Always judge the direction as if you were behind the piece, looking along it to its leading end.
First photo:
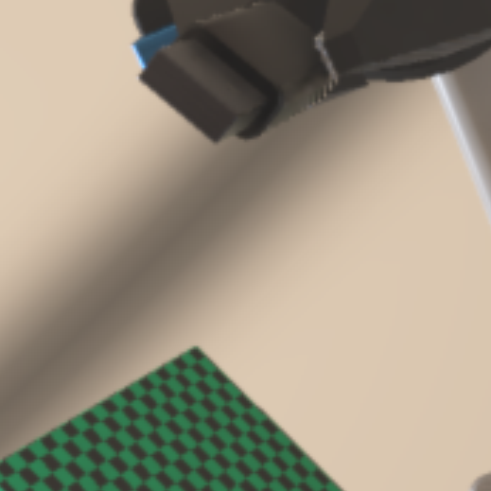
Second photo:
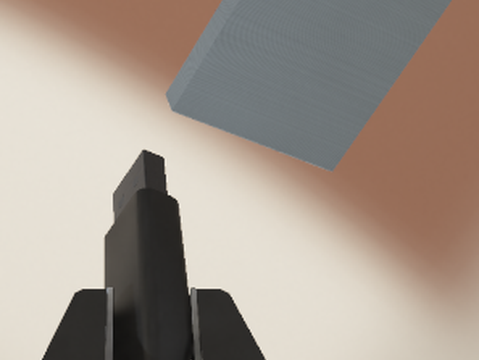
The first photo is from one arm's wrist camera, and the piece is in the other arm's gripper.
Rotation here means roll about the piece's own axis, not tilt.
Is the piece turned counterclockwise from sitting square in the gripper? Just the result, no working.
No
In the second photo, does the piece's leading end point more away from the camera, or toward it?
Away
